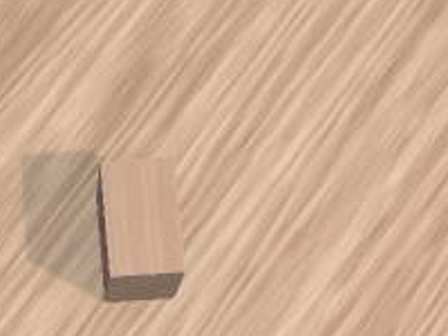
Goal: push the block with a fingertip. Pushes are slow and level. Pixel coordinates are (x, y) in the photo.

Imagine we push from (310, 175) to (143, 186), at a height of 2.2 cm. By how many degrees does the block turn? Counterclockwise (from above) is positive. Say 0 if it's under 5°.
48
